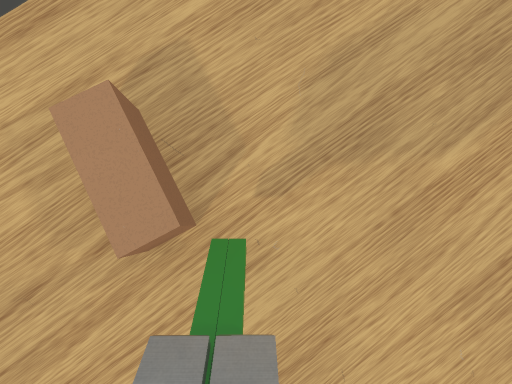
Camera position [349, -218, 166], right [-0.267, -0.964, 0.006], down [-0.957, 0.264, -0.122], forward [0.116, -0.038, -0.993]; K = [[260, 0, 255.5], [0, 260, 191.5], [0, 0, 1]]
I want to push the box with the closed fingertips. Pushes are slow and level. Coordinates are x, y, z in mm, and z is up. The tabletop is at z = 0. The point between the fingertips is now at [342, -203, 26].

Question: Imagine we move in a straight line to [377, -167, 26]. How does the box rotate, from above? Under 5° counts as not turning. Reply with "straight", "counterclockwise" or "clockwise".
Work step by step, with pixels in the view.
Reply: The push goes from [229, 243] to [149, 198].
In the view, it goes mostly left.
The center of mass is at [129, 172]. Projected to the push's height, it's at [123, 169].
The push's line passes below the center of mass.
Pushing left, below the center of mass, turns it clockwise.
Answer: clockwise

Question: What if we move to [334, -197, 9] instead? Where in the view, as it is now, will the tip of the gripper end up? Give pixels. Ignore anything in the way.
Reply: [225, 258]

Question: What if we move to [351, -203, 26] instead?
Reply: [225, 228]

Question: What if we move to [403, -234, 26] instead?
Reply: [254, 123]

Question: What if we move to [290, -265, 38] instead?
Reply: [384, 318]

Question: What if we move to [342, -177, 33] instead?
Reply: [177, 258]
